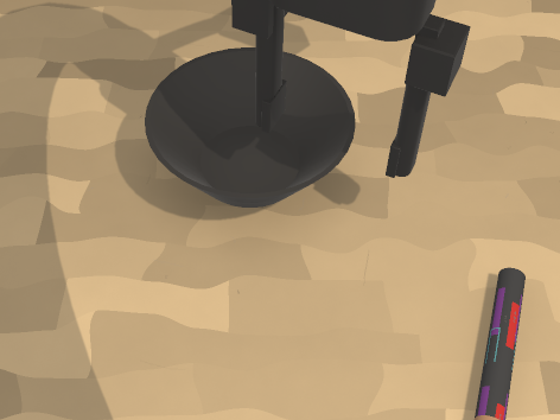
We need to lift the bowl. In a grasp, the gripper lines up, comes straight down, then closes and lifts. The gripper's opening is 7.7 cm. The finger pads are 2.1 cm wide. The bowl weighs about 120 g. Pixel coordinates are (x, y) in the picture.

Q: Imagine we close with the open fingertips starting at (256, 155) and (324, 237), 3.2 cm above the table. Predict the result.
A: It swings in the fingers, since they grip too far from its center of mass.
